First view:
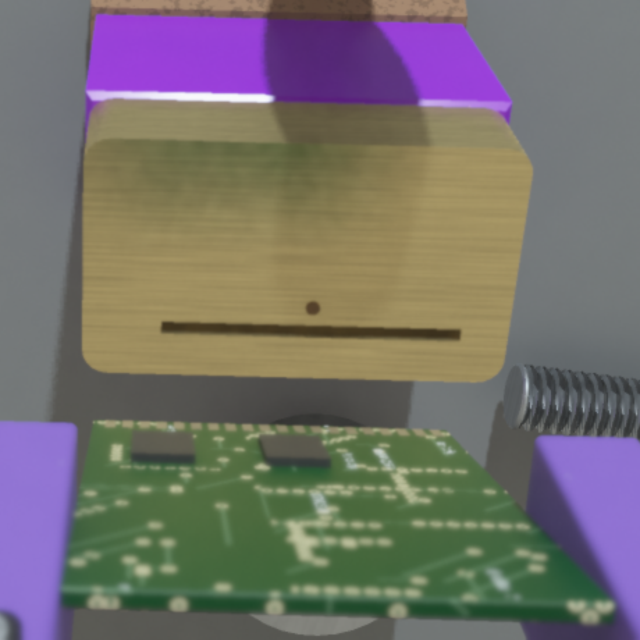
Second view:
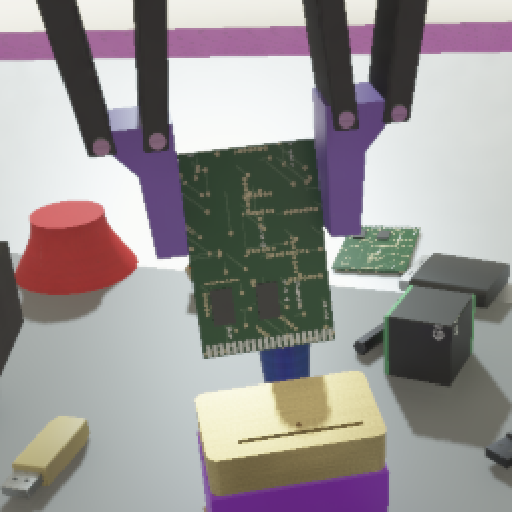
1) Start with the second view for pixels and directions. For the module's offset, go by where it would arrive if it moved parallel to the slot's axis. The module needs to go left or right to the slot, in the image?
Right
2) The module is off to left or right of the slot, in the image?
Left
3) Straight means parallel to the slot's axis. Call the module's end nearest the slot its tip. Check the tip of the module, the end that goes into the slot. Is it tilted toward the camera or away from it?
Toward the camera
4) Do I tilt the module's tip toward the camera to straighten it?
No.
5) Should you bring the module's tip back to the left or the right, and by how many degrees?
The left, 3.6°
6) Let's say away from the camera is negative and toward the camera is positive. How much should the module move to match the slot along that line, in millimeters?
+2.9 mm
